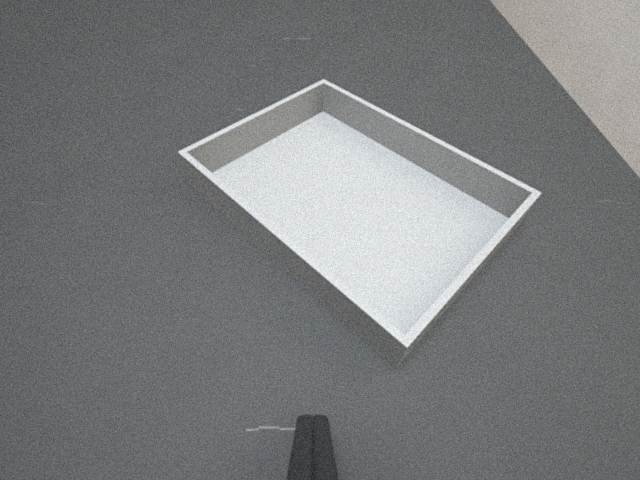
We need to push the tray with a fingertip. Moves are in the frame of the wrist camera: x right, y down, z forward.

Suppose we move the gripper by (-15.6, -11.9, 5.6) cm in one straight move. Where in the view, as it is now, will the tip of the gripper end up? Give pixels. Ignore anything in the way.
(46, 166)

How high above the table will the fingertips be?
3.5 cm

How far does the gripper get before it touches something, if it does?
All the way
